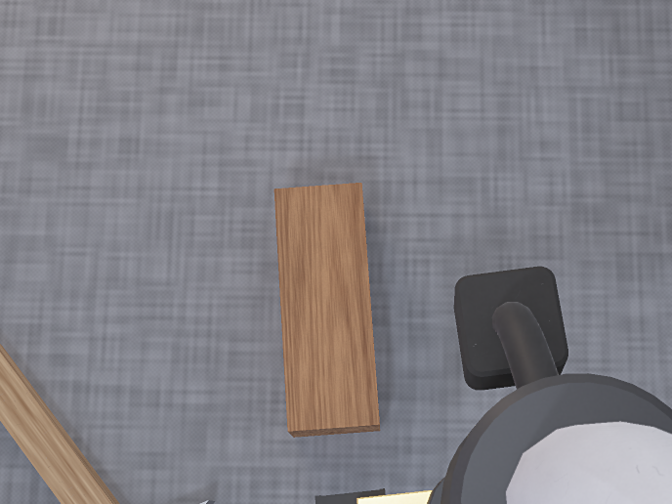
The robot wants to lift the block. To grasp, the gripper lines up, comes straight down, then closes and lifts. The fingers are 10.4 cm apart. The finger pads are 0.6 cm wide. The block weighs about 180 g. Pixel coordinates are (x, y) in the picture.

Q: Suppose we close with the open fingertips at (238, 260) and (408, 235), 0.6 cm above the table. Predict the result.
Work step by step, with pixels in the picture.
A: Way in: clear.
The fingers overlap it by 3.5 cm from their tips.
Width at the pads: 5.1 cm
Once gripped, the pads press on it about 5° from head-on.
Weight: about 180 g
Center of mass: (327, 310), 4.2 cm horizontally from the middle of where it's gripped
The pads can hold that.
Answer: It's held firmly, and lifts cleanly.
